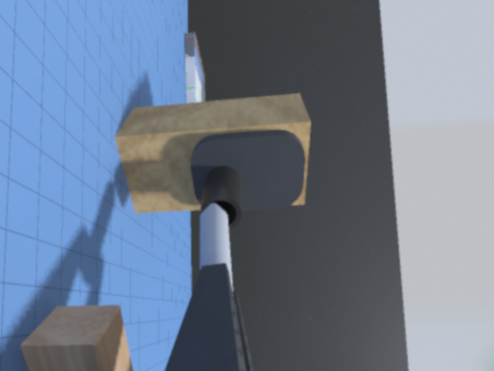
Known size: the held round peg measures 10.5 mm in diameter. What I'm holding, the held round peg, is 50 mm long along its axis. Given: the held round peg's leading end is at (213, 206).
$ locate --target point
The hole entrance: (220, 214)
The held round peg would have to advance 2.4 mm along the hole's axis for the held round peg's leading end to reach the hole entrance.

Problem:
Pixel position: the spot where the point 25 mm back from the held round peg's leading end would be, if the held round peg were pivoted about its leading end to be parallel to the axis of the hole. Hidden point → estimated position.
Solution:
(208, 245)
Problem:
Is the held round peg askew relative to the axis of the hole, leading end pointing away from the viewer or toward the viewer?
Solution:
toward
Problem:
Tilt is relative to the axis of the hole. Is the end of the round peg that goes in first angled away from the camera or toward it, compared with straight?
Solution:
toward
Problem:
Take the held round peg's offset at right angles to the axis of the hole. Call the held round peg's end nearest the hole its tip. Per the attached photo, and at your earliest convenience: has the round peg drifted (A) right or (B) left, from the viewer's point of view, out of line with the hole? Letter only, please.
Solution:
B
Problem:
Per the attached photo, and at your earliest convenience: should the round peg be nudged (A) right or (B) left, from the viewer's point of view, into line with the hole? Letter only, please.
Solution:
A
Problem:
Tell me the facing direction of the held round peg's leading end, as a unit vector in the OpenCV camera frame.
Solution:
[-0.02, -0.79, 0.61]
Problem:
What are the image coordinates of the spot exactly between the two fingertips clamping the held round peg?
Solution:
(221, 283)
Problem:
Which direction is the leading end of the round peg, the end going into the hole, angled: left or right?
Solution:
left
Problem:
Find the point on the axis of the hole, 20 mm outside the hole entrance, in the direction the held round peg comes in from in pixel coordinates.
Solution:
(218, 243)
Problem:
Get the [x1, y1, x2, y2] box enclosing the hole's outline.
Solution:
[205, 200, 236, 226]
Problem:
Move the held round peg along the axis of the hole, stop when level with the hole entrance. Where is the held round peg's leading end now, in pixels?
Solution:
(213, 203)
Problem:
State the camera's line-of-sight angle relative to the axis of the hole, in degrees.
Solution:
33°
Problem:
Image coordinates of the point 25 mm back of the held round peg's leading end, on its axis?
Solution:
(215, 255)
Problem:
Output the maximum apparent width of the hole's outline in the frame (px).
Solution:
31 px
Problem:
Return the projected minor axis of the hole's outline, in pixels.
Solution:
26 px
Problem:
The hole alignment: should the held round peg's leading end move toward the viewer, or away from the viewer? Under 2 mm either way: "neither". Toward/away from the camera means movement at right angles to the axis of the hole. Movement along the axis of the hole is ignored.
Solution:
away
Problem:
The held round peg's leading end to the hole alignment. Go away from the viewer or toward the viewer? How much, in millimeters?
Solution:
away, 4.6 mm
